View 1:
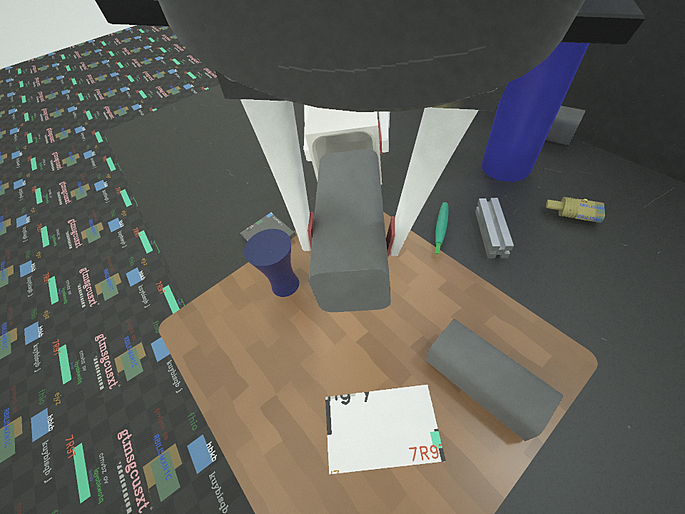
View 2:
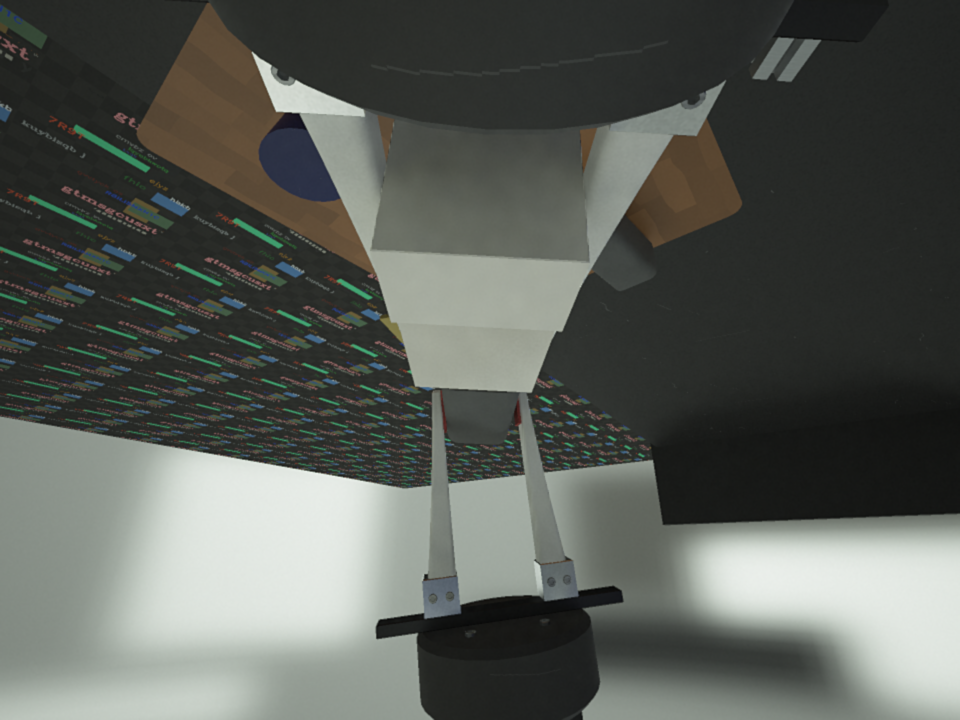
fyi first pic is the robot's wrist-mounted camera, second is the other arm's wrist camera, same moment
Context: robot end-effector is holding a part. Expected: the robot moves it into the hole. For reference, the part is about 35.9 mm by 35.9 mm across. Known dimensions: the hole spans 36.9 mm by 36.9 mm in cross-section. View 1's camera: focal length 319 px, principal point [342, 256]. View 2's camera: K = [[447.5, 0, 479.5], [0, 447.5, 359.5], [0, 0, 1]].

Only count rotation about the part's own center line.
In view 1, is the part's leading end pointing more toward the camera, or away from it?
away
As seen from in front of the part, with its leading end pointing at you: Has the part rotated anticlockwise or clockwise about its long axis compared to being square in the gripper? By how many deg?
clockwise, 9.4°
